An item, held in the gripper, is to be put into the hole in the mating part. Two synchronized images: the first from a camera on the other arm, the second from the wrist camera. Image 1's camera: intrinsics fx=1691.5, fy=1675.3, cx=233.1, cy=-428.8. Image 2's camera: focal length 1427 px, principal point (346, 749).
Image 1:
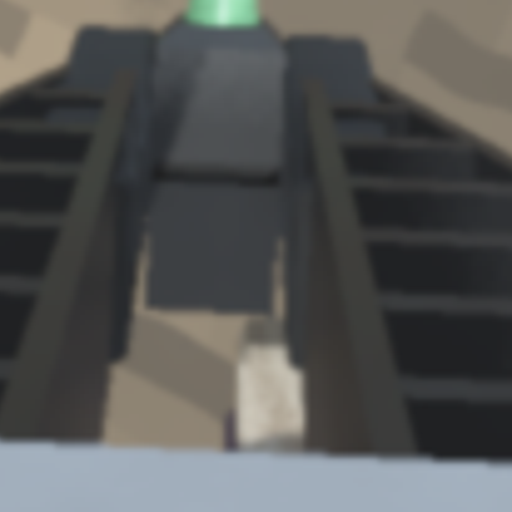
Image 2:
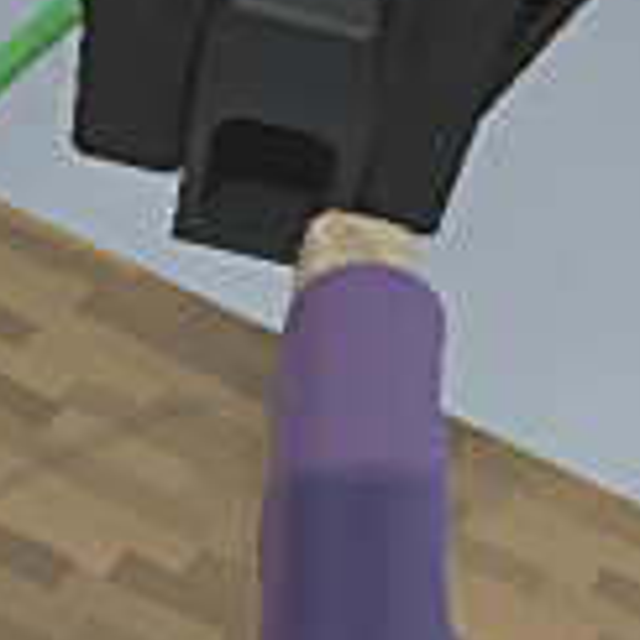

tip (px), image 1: (278, 331)
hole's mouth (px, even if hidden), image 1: (209, 294)
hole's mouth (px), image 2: (268, 185)
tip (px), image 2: (354, 252)
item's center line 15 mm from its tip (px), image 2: (352, 423)
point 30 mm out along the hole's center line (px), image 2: (233, 500)
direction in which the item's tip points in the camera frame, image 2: [0.01, -0.87, 0.50]
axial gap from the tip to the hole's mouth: 3 mm
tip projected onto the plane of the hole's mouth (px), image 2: (356, 224)
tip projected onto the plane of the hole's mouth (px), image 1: (280, 293)
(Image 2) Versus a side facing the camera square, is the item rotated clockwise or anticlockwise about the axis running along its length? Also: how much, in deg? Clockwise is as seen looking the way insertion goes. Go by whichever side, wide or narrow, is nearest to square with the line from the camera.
clockwise, 14 degrees
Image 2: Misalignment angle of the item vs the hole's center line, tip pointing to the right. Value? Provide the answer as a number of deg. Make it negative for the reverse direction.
-1
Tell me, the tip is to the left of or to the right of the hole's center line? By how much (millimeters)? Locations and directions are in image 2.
right, 6 mm
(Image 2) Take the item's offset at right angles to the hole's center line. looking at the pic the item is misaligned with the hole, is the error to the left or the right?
to the right
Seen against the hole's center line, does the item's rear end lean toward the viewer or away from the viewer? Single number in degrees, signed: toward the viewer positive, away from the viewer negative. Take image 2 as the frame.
-7
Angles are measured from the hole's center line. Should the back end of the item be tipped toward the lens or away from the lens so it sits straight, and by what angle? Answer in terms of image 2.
Toward the lens, 7°
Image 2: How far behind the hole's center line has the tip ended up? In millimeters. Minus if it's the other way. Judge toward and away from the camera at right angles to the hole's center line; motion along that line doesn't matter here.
2
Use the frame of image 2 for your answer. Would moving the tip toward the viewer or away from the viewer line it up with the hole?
toward
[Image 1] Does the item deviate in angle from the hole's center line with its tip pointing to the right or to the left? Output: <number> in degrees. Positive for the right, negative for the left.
-2
